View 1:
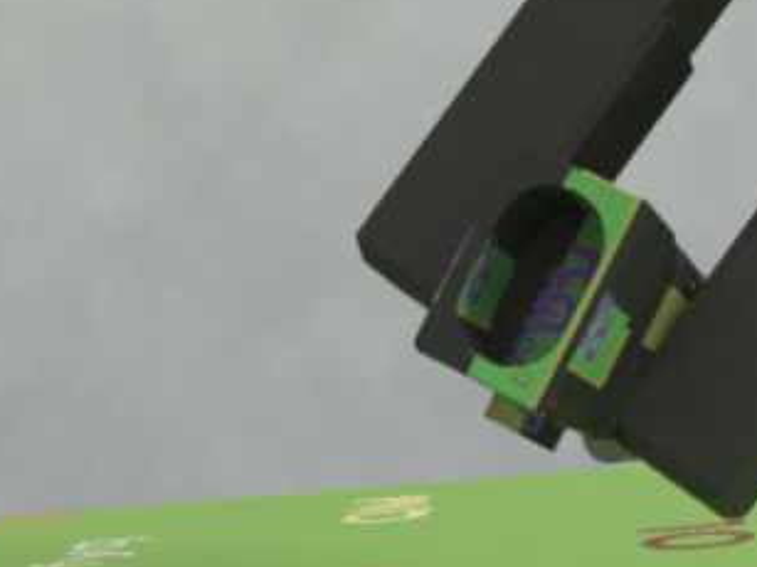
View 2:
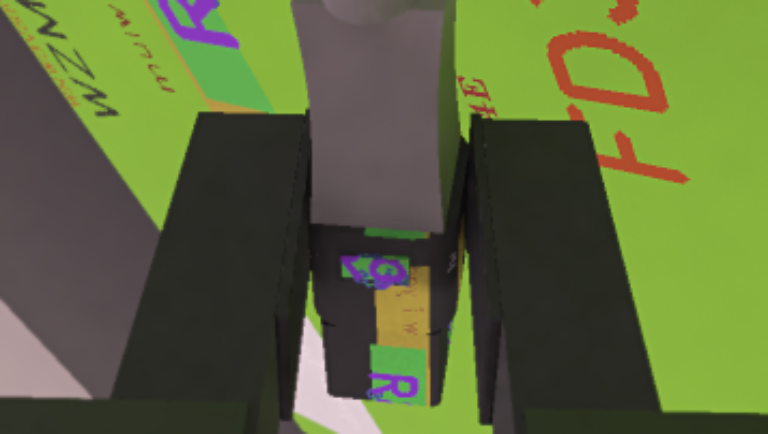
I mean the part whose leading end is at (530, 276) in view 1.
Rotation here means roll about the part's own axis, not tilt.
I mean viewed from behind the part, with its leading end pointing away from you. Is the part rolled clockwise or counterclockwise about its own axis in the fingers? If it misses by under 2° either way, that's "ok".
Clockwise
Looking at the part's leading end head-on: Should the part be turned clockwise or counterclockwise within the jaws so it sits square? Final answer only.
Clockwise
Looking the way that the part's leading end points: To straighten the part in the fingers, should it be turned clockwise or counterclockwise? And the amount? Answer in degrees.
Counterclockwise, 8°
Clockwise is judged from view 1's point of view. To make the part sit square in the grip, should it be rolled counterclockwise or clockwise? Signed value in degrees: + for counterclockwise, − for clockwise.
-8
